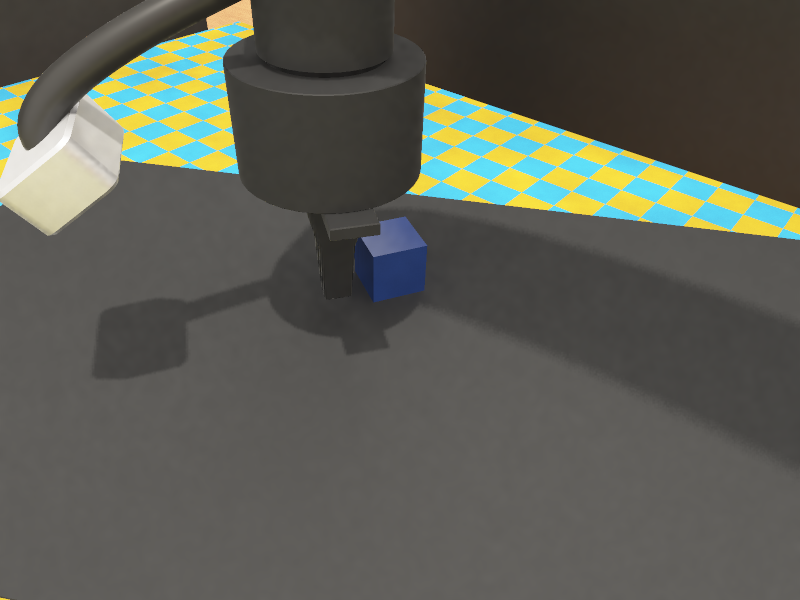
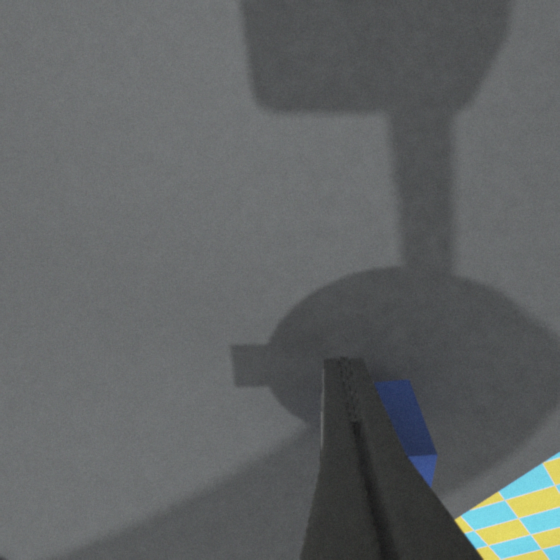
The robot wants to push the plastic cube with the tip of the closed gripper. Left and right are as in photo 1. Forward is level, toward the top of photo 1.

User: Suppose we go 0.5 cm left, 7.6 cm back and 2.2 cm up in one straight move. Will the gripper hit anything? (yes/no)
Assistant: no
